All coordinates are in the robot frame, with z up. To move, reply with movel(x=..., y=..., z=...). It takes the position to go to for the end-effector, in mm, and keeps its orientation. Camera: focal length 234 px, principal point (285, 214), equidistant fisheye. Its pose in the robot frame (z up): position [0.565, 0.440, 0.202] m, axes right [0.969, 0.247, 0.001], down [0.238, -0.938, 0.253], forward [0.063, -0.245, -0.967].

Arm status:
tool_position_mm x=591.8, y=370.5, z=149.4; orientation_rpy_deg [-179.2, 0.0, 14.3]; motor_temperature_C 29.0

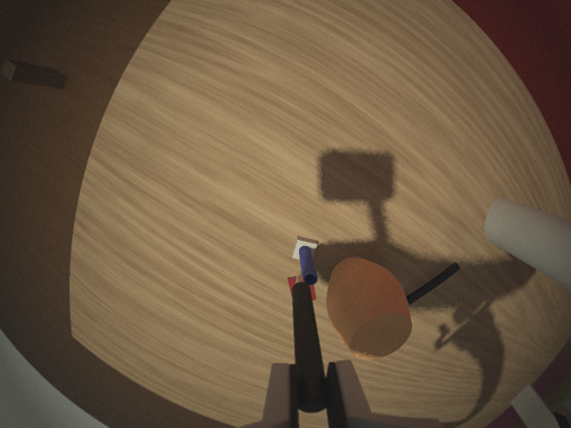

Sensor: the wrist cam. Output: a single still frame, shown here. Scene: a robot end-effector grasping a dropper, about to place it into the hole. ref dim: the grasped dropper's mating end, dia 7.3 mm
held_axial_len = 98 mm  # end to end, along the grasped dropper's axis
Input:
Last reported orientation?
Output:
[-179.2, 0.0, 14.3]

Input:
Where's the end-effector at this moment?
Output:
x=591.8, y=370.5, z=149.4

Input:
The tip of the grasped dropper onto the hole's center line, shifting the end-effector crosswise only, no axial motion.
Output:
movel(x=602.0, y=363.7, z=149.4)
